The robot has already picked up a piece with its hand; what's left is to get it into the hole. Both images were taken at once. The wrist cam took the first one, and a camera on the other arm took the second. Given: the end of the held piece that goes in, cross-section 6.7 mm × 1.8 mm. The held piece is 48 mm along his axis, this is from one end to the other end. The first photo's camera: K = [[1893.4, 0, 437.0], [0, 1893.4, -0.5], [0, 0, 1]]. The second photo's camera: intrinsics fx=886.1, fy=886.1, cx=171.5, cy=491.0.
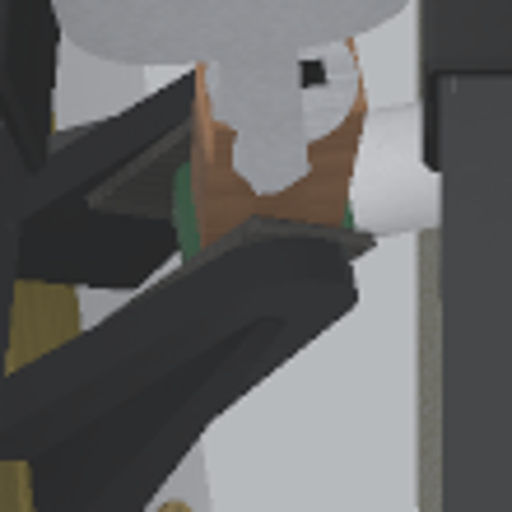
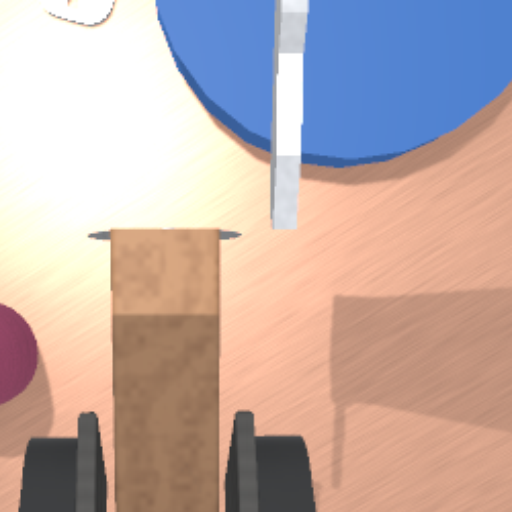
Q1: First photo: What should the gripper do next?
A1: Tilt the piece's tail end 6.3° right, pivoting on its tip. Turn it 2.6° counterclockwise, as seen from its tail end. Shift the piece 9.8 mm farther from the camera. Then guide it straight in.
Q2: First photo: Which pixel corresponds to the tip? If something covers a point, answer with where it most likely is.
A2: (267, 182)
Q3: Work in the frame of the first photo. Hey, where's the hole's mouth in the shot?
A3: (282, 77)
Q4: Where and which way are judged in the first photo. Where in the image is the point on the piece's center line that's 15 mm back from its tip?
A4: (256, 100)
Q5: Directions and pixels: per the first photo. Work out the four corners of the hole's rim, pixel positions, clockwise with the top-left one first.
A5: (236, 69), (322, 58), (328, 85), (240, 96)
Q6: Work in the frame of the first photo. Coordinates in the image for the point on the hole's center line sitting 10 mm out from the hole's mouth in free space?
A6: (290, 17)
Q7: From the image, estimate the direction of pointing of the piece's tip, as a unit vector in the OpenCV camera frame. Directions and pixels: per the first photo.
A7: [-0.02, 0.49, 0.87]
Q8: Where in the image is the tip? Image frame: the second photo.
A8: (283, 228)
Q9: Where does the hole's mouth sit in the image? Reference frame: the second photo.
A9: (164, 236)
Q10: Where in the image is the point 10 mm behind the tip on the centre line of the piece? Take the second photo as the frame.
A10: (288, 90)
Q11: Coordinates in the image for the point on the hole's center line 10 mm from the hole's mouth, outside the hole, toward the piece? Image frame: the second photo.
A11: (163, 106)
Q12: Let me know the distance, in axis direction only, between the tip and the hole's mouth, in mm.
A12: 0.3
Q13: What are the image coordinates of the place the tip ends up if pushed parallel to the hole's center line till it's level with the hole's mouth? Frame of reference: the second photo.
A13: (283, 232)
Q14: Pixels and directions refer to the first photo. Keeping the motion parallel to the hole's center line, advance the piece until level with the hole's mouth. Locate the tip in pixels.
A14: (267, 184)
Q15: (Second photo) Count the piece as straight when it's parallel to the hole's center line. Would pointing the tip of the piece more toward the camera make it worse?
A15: No
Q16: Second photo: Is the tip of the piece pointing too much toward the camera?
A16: No
